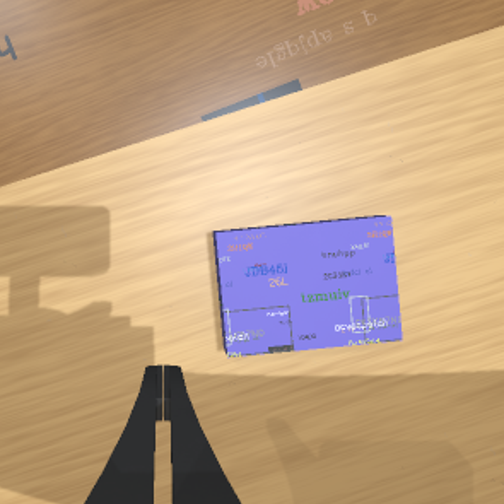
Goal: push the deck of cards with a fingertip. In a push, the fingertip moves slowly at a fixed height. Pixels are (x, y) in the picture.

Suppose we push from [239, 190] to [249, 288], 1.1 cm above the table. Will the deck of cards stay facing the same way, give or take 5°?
No
